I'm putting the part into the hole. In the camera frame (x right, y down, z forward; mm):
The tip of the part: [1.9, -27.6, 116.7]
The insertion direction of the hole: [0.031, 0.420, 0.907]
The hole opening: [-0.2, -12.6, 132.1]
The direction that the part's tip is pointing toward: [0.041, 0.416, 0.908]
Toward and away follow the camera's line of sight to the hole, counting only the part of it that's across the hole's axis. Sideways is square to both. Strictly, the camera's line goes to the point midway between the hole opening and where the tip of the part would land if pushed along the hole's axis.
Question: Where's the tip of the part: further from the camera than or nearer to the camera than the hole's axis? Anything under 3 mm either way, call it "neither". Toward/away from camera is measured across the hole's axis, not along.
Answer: Further

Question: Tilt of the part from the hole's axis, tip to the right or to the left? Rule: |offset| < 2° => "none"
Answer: none

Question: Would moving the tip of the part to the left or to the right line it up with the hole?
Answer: Left
